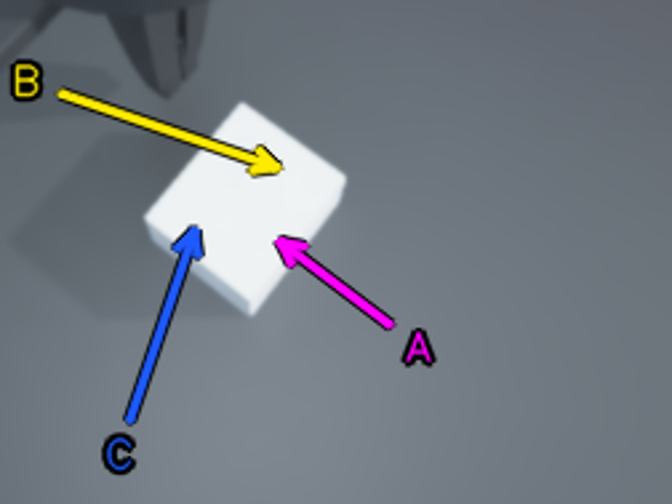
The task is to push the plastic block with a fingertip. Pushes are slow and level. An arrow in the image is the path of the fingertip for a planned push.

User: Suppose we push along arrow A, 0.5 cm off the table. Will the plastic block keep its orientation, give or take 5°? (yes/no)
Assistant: yes
